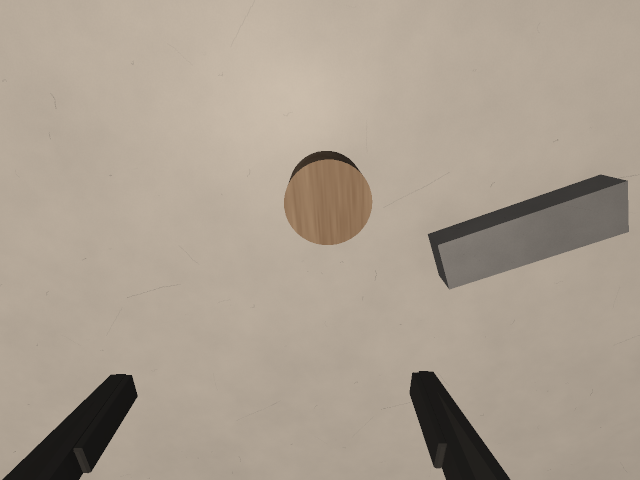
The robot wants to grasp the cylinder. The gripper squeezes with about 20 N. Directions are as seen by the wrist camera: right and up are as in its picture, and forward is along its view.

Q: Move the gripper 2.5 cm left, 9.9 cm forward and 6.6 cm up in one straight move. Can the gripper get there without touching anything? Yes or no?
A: Yes

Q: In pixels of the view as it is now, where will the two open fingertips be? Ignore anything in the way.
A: (193, 181) and (313, 181)
